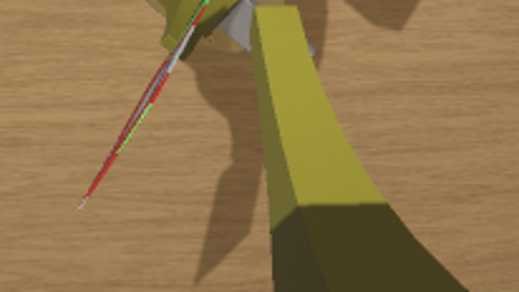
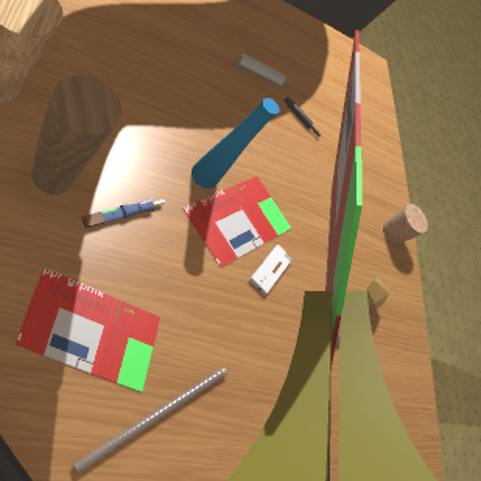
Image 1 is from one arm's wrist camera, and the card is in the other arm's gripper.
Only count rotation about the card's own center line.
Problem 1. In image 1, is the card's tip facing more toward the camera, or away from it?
toward
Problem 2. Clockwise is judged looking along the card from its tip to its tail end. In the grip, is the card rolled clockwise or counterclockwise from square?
counterclockwise
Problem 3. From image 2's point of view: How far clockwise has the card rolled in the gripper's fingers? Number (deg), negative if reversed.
8
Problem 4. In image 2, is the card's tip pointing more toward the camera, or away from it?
away
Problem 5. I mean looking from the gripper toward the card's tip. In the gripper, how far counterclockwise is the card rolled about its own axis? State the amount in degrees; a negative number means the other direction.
-8
